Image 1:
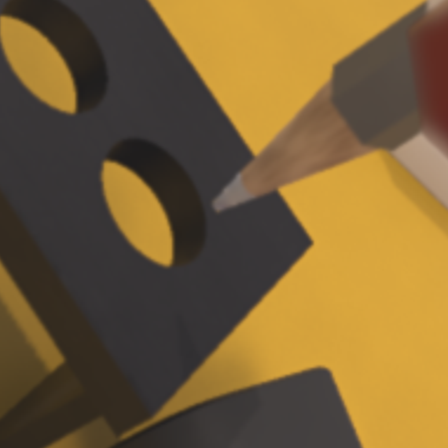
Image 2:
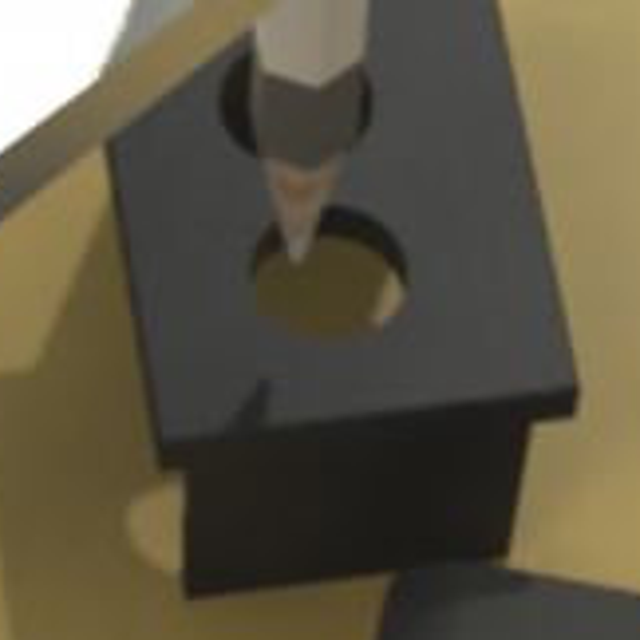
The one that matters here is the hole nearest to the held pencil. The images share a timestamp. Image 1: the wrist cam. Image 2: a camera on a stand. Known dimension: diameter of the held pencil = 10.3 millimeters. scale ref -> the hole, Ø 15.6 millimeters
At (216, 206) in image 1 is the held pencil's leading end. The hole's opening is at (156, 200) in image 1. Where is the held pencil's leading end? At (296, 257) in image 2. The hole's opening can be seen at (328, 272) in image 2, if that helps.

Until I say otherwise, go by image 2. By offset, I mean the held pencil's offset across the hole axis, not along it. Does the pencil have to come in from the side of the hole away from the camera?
No
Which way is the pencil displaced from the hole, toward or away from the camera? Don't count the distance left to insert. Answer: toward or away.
toward
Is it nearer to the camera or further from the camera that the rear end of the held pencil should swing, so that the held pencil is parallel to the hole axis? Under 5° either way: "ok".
ok
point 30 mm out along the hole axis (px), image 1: (356, 69)
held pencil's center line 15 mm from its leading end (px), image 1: (318, 137)
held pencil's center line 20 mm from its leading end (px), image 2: (303, 133)
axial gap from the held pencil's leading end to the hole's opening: 9 mm
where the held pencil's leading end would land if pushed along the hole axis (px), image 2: (292, 310)
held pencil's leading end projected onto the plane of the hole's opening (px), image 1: (156, 244)
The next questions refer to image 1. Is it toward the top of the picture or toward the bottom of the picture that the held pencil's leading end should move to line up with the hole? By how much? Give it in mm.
4 mm up
